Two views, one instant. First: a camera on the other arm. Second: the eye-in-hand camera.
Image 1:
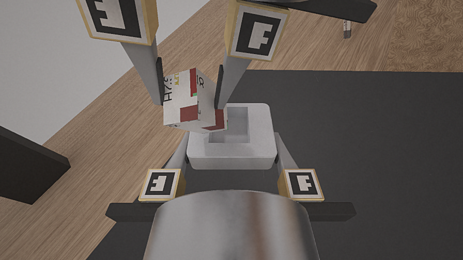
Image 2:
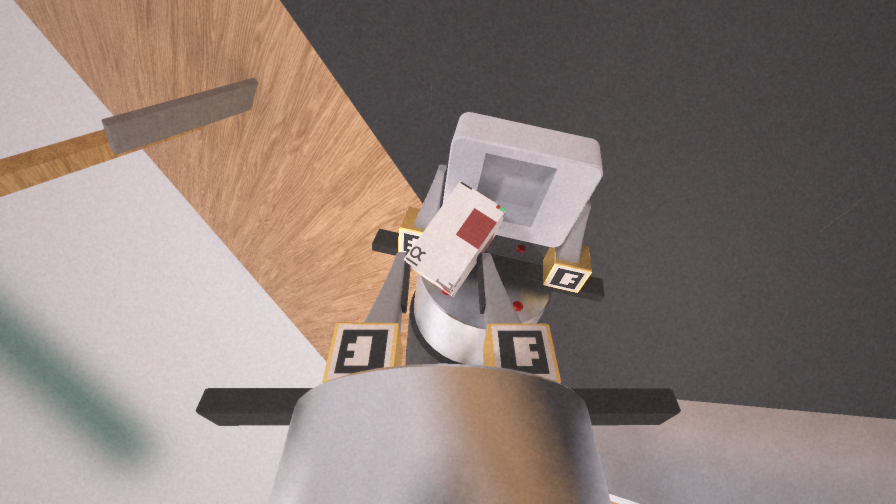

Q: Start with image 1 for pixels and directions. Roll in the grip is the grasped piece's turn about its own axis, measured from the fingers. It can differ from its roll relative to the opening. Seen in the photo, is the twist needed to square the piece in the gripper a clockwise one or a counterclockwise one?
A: It's a clockwise twist.

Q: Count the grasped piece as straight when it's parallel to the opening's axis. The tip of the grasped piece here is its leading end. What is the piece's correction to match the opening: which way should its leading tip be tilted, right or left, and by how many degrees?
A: Left, 24 degrees

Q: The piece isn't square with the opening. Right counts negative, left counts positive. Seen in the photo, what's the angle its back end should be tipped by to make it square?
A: -24°

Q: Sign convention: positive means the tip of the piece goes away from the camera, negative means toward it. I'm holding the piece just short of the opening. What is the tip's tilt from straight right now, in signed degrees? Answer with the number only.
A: 27

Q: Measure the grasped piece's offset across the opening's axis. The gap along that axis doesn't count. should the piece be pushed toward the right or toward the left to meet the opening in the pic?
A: toward the right

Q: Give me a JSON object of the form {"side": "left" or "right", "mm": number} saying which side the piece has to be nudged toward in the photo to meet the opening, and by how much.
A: {"side": "right", "mm": 9.6}
